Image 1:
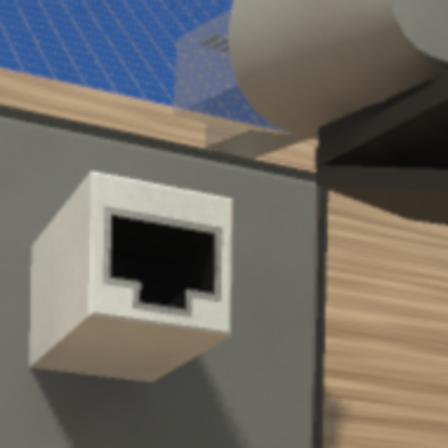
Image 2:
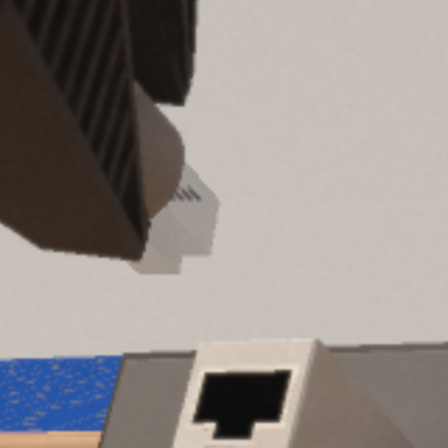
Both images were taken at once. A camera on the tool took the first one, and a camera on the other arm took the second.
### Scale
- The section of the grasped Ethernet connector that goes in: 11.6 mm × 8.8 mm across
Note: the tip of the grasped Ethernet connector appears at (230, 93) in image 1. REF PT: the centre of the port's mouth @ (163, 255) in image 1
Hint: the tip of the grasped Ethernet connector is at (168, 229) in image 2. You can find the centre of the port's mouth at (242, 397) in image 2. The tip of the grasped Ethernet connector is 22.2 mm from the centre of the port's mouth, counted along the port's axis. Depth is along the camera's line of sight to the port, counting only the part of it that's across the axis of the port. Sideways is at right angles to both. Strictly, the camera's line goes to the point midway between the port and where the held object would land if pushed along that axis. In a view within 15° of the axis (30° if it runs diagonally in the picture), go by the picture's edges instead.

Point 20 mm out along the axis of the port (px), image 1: (225, 202)
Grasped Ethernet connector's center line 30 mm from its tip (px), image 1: (412, 12)
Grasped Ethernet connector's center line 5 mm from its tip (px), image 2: (151, 210)
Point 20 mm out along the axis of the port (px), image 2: (161, 313)
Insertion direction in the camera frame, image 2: [0.50, 0.43, 0.75]
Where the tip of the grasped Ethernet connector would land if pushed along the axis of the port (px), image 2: (256, 325)
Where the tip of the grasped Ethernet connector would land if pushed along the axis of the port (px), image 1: (161, 167)

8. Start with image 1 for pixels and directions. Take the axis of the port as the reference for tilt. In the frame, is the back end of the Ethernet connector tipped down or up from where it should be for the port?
down

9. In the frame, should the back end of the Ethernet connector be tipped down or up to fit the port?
up

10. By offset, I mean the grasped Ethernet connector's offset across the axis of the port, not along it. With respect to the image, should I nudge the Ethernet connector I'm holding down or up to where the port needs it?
down

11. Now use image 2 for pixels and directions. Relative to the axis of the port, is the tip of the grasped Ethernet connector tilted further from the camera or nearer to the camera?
Further

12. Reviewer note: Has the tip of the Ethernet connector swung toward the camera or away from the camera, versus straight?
The tip has swung 10° away from the camera.
